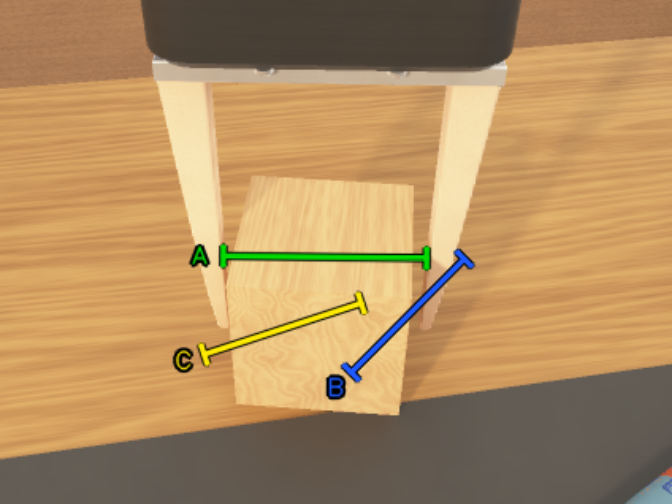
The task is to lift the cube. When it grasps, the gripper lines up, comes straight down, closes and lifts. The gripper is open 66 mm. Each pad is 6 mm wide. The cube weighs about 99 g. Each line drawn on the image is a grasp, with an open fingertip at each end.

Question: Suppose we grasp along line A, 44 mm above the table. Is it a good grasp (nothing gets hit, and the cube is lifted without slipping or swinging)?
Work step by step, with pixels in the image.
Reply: Open fingertips: (223, 255) and (426, 258)
Way in: clear.
The fingers overlap it by 11 mm from their tips.
Width at the pads: 55 mm
Once gripped, the pads press on it about 5° from head-on.
Weight: about 99 g
Center of mass: (324, 294), 0 mm horizontally from the middle of where it's gripped
The pads can hold that.
Answer: Yes.
